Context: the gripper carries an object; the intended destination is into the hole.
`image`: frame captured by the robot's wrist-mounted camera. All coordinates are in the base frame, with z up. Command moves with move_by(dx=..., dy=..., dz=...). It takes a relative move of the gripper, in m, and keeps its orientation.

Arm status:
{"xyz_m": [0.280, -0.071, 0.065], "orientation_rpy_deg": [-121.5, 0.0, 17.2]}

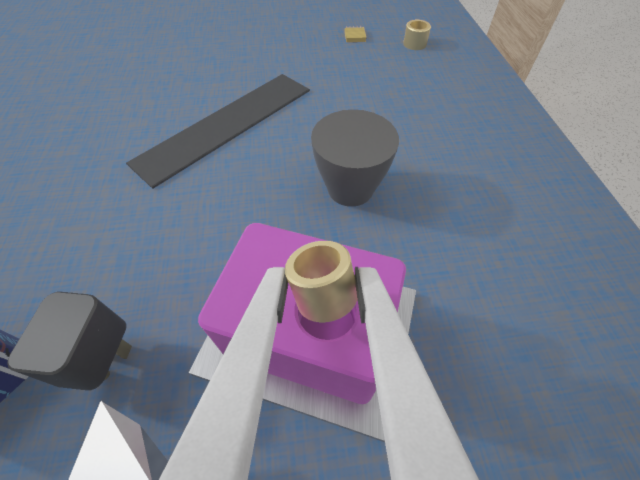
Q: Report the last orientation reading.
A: [-121.5, 0.0, 17.2]
